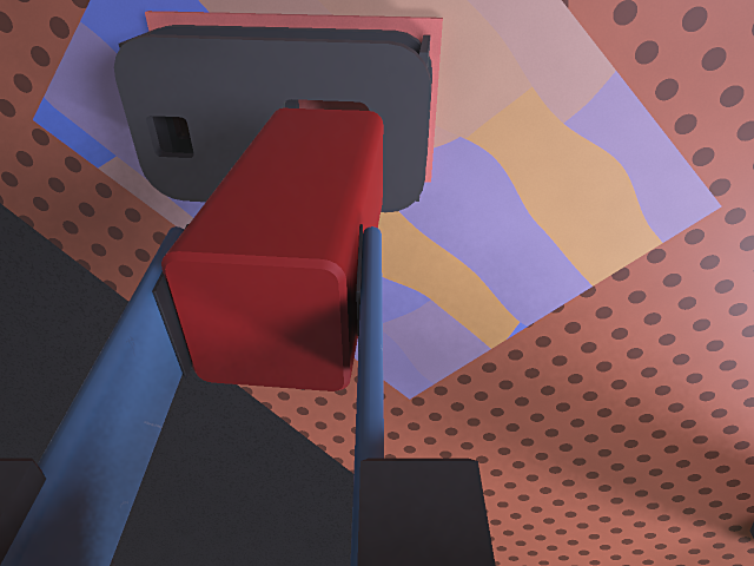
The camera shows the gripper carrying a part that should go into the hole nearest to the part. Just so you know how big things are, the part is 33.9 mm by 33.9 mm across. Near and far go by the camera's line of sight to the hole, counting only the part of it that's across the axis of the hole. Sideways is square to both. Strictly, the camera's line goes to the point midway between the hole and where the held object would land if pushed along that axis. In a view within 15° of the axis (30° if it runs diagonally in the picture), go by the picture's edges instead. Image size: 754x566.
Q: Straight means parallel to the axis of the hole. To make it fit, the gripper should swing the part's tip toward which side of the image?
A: Right
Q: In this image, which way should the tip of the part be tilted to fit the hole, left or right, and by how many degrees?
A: Right, 2 degrees
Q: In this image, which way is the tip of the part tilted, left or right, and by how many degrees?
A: Left, 2 degrees
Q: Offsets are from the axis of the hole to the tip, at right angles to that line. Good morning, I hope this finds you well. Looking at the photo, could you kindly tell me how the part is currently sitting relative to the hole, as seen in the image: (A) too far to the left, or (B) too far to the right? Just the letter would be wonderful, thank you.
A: B
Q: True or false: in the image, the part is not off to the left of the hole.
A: True
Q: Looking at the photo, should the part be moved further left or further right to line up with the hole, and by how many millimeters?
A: Further left, 4 mm
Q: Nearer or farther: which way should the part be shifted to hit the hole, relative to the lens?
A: Farther
